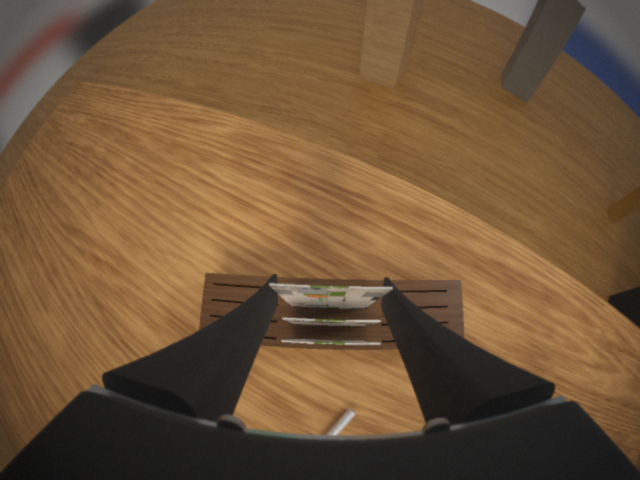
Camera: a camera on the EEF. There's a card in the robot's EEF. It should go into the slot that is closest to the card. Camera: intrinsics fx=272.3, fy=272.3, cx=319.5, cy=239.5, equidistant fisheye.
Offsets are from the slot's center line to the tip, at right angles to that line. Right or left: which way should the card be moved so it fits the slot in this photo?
right
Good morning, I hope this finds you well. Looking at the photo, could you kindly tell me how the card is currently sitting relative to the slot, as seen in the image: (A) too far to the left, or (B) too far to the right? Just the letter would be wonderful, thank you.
A
